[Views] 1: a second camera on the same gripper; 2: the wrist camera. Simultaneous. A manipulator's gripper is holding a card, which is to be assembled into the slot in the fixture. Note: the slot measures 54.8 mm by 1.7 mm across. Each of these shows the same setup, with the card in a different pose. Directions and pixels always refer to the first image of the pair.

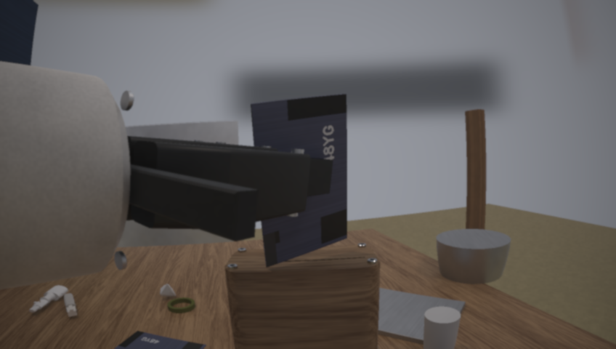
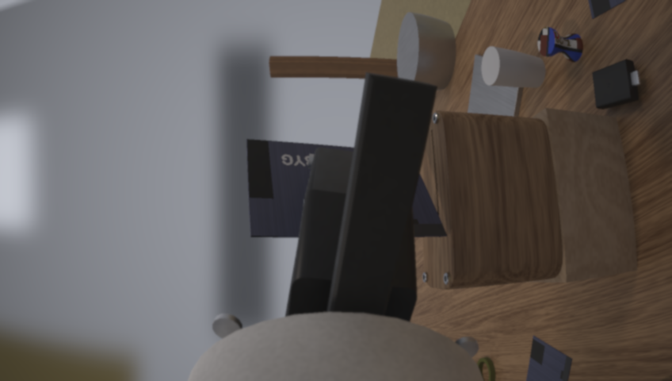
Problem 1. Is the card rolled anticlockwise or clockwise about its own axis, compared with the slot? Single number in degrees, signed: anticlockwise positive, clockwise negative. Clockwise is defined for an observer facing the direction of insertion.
30
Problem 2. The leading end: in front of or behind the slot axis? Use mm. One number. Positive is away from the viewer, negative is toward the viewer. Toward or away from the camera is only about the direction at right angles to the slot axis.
0
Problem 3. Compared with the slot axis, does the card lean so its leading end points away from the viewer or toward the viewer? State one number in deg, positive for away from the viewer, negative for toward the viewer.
15
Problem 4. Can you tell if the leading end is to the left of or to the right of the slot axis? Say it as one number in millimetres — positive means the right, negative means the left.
-5

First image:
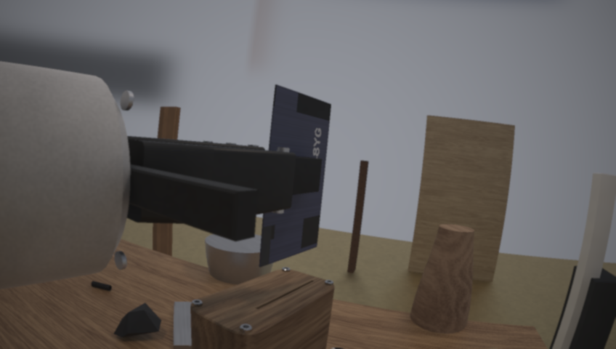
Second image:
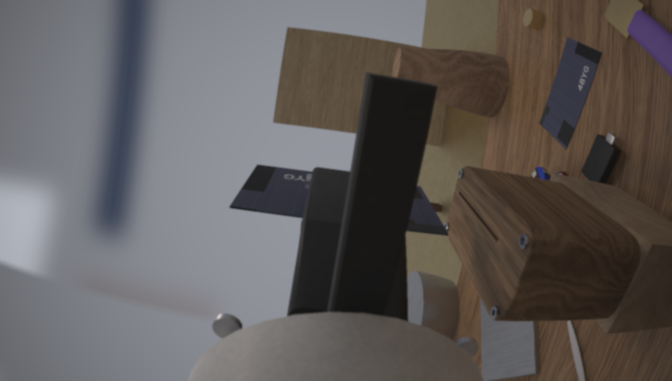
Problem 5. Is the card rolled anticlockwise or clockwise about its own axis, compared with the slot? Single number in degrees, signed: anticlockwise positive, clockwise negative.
0
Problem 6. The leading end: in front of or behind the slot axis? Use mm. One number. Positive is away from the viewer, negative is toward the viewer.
0
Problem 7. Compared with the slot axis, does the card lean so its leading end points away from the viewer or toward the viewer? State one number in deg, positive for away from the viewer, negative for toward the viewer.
0
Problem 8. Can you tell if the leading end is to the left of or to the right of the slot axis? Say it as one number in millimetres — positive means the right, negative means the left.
0

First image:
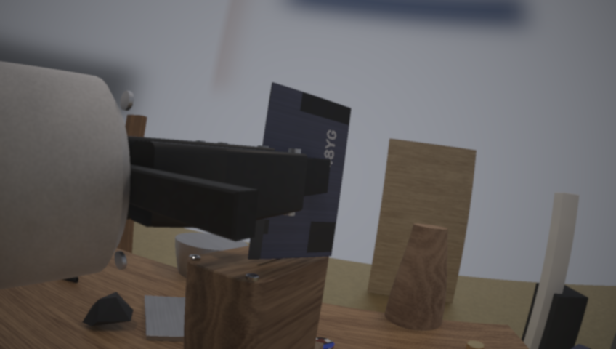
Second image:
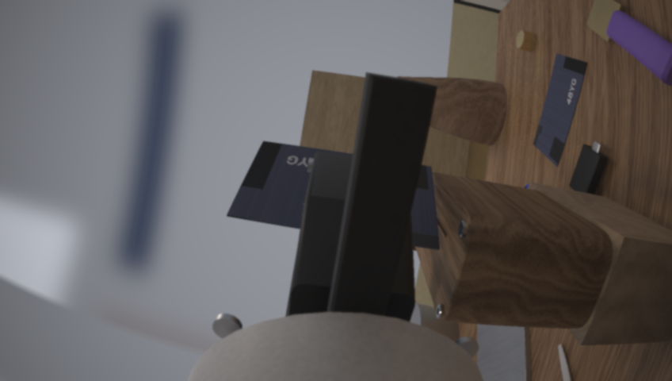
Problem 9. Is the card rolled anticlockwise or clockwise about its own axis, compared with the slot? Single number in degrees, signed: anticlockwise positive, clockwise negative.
-27
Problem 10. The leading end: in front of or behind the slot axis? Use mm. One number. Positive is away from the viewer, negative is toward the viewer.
-5
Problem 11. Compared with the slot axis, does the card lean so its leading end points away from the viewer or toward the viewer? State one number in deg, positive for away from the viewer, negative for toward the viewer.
0
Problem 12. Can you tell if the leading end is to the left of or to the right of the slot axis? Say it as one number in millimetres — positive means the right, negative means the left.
4

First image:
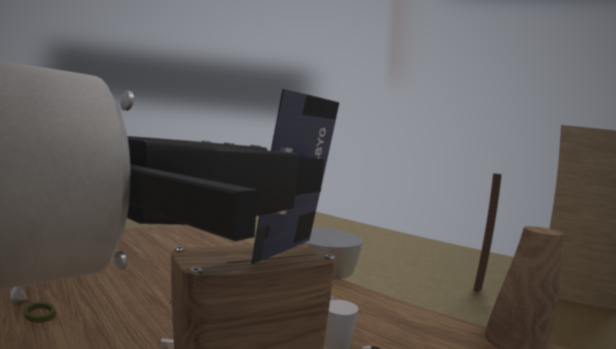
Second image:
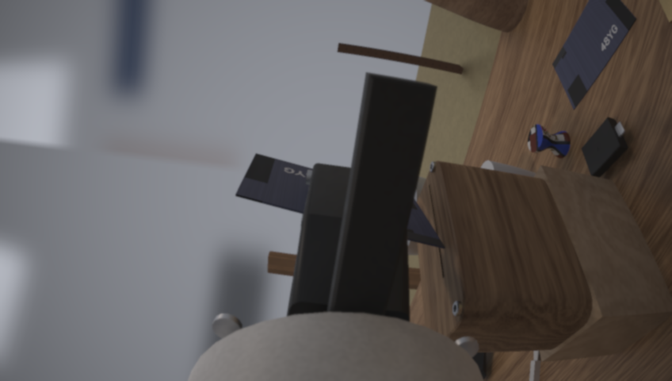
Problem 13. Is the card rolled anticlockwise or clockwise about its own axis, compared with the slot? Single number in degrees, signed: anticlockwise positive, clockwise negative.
24
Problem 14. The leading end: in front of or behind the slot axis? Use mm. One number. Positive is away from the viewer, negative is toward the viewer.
7
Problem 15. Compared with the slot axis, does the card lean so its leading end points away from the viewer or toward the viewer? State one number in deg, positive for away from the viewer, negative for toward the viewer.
8
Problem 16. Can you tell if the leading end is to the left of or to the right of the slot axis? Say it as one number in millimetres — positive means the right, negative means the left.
4
